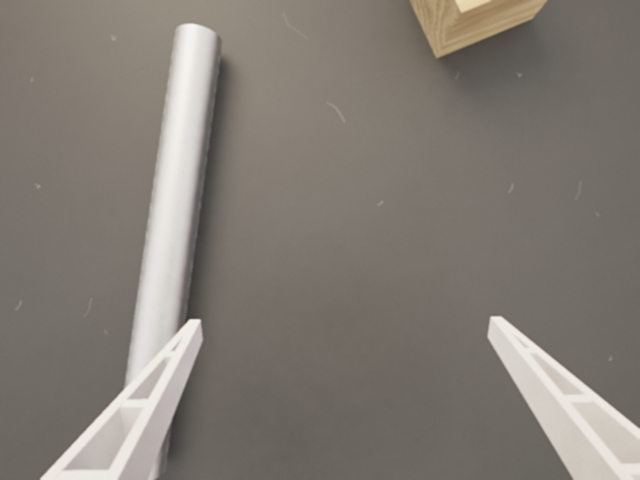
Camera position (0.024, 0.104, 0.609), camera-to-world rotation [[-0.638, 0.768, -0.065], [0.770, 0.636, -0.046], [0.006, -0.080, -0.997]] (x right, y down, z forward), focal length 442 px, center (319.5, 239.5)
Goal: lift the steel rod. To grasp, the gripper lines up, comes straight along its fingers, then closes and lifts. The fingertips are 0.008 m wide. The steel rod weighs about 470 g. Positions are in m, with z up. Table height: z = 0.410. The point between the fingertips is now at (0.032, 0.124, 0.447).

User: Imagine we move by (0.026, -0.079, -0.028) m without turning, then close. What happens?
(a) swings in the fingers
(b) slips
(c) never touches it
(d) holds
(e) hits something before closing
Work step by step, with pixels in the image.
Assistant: Open fingertips: (37, 249) and (281, 247)
Their height above the table: 0.010 m
Way in: clear.
The fingers overlap it by 0.013 m from their tips.
Width at the pads: 0.020 m
Once gripped, the pads press on it about 10° from head-on.
Weight: about 470 g
Center of mass: (170, 245)
The pads can hold that.
Answer: d

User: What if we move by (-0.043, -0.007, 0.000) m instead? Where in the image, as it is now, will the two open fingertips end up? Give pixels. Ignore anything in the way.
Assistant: (263, 224) and (545, 222)

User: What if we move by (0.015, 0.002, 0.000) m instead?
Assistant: (179, 367) and (469, 364)

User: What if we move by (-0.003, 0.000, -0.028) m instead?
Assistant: (222, 317) and (467, 314)
